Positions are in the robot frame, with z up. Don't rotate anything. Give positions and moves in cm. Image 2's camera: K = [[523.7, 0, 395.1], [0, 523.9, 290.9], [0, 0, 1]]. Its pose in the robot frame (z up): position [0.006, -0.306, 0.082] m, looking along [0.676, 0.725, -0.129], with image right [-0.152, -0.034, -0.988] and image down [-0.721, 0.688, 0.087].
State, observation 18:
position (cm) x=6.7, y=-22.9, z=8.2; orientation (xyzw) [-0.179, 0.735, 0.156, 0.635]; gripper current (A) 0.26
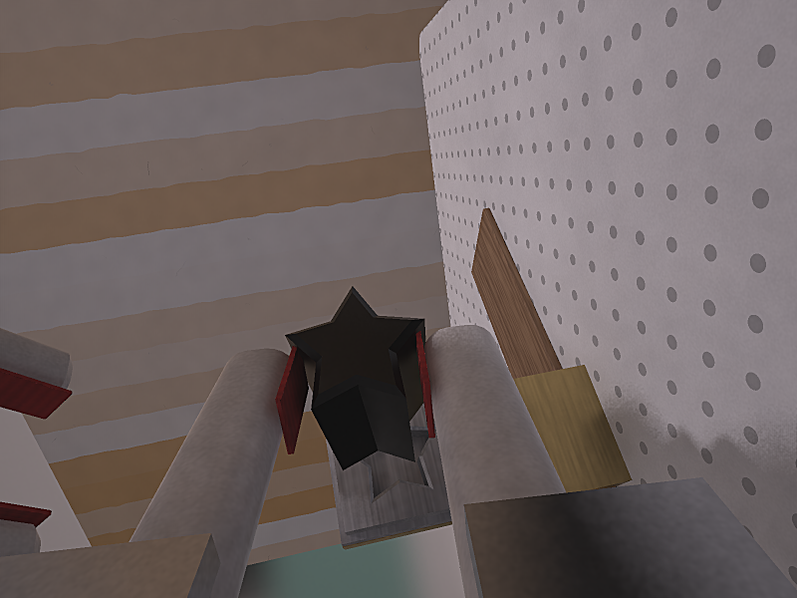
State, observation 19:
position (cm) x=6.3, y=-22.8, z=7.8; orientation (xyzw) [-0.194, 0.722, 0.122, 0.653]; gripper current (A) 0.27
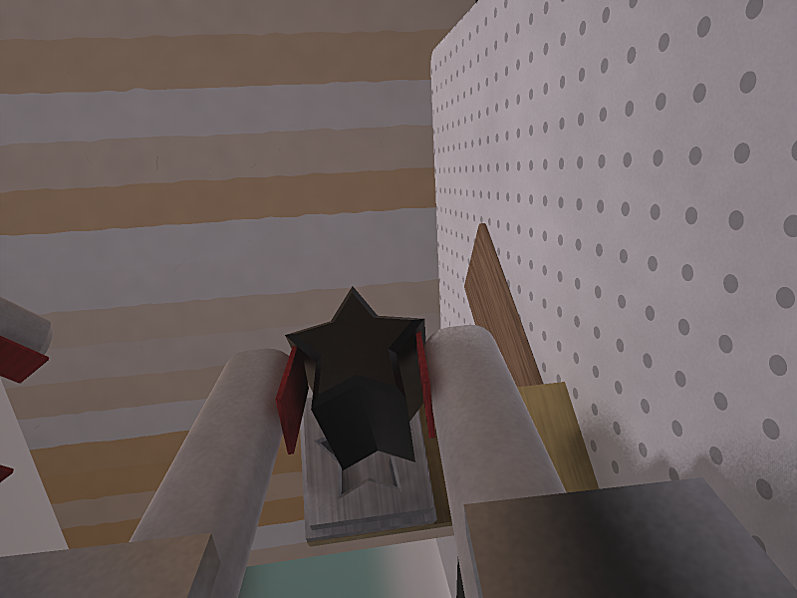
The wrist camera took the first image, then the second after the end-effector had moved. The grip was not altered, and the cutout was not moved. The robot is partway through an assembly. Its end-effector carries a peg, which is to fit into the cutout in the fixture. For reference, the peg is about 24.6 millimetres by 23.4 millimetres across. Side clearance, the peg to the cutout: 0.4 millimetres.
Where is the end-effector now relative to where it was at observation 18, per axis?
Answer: x=-0.4, y=0.1, z=-0.4
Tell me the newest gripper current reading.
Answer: 0.27 A
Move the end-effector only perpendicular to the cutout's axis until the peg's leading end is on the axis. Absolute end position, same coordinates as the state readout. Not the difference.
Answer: x=6.7, y=-22.9, z=7.9
